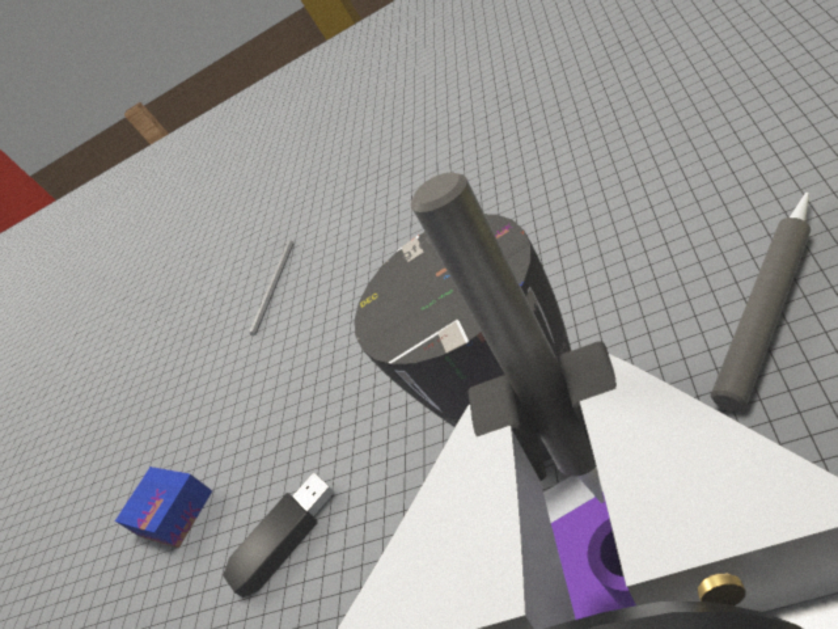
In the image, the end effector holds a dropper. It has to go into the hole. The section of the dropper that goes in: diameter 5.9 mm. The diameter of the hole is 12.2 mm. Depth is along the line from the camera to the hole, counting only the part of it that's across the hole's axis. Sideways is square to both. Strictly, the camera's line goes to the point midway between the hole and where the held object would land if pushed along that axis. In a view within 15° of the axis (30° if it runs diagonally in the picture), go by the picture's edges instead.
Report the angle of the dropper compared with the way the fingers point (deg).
89 degrees

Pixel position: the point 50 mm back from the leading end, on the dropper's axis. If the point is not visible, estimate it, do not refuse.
(521, 349)

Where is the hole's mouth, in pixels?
(626, 550)

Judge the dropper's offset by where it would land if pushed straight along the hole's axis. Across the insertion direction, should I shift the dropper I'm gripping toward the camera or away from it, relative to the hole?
I should shift it toward the camera.

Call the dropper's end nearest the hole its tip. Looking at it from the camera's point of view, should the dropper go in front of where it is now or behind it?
front

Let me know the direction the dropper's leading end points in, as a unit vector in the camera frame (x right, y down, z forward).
[0.44, 0.71, 0.54]

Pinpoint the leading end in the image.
(602, 500)

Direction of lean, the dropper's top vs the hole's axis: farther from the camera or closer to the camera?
farther

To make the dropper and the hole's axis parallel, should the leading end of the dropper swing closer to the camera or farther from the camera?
farther

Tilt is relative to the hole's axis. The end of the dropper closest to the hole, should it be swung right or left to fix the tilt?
It should be swung right.

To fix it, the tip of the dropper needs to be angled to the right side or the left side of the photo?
It needs to be angled to the right side.

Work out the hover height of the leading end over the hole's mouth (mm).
6.5 mm

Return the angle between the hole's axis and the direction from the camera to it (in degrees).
31 degrees

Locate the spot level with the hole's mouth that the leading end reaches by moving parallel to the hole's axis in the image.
(611, 514)
